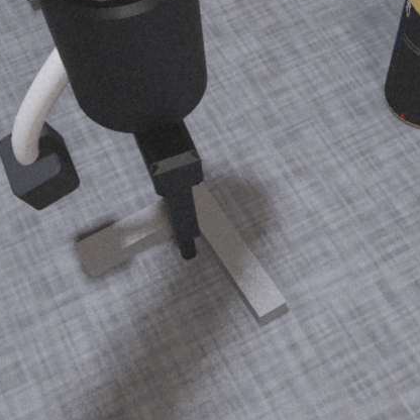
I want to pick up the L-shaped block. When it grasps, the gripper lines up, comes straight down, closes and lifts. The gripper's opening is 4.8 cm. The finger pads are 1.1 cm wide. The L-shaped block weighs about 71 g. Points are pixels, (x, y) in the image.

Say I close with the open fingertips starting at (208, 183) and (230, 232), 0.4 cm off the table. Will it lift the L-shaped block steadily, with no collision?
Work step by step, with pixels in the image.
Way in: a finger hits the L-shaped block at (226, 229).
Answer: No
